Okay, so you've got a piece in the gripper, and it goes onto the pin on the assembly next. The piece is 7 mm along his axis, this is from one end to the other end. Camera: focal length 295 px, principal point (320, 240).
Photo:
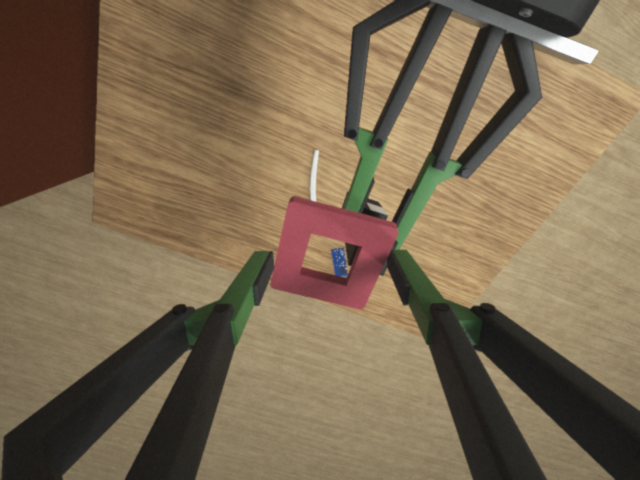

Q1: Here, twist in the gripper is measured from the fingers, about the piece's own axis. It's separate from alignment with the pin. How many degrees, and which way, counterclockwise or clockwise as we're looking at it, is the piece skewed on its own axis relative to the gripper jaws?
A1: 16 degrees clockwise
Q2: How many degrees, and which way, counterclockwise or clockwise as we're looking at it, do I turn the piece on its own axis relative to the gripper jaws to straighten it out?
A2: 16 degrees counterclockwise
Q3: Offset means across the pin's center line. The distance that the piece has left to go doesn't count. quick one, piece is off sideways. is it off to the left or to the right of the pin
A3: to the left
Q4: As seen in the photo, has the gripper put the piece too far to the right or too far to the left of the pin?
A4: It has put it too far to the left.
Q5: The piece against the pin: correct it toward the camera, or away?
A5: away
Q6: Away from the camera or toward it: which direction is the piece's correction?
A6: Away from the camera.
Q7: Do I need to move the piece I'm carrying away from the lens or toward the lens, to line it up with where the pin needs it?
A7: I need to move it away from the lens.
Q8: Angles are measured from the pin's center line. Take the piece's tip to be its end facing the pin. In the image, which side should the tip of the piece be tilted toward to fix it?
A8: Left
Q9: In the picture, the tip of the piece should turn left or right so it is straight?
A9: left
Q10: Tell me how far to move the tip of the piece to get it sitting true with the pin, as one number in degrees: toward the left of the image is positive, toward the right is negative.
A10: 4°
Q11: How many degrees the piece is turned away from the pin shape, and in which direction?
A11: 3° counterclockwise
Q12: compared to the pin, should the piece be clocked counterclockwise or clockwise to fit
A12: clockwise
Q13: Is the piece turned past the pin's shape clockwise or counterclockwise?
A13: counterclockwise
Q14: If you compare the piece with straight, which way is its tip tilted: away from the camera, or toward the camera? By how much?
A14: Toward the camera, 10 degrees
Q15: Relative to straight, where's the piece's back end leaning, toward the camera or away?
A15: It's leaning away from the camera.
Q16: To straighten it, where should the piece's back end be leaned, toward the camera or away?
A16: It should be leaned toward the camera.
